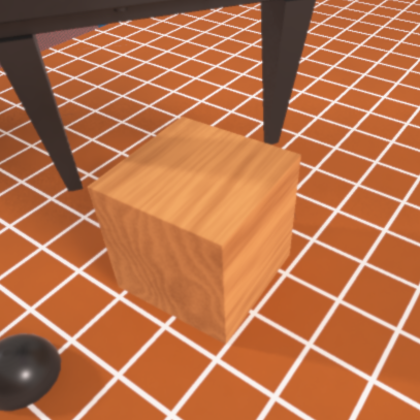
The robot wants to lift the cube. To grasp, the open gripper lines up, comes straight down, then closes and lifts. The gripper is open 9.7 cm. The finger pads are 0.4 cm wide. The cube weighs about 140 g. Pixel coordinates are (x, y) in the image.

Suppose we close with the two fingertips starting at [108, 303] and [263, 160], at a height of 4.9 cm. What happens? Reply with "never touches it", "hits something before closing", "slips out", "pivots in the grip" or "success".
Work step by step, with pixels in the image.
Way in: clear.
The fingers overlap it by 1.3 cm from their tips.
Width at the pads: 6.1 cm
Once gripped, the pads press on it head-on.
Weight: about 140 g
Center of mass: [203, 225], 0.9 cm horizontally from the middle of where it's gripped
The pads can hold that.
Answer: success
